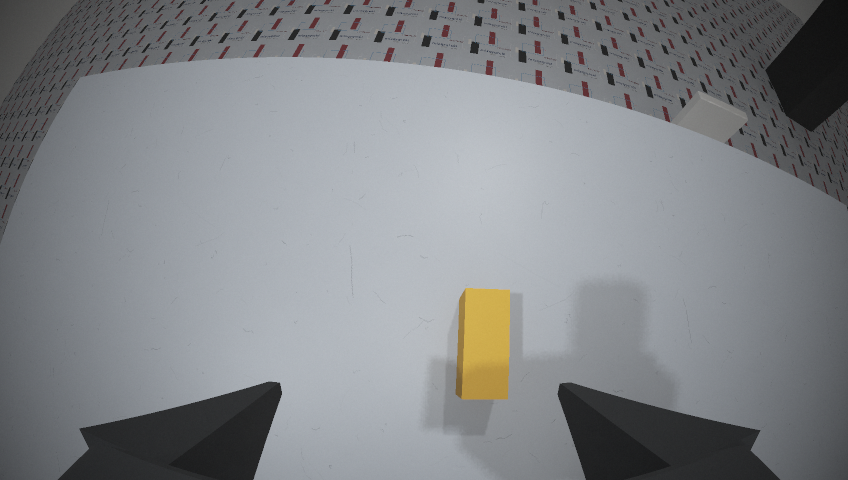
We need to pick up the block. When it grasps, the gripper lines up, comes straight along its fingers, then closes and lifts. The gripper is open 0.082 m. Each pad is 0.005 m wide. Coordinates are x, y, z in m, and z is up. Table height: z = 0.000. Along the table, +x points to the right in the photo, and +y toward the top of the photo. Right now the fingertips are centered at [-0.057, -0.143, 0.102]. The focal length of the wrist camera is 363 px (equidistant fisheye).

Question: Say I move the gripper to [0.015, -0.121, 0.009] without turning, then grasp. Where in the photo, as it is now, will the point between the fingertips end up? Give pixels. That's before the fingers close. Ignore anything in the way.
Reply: [547, 337]

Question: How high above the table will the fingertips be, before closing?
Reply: 0.009 m

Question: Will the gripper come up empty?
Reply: Yes.

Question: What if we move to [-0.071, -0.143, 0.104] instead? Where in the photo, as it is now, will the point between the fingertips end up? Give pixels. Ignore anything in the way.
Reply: [368, 395]

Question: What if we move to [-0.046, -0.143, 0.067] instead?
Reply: [447, 387]
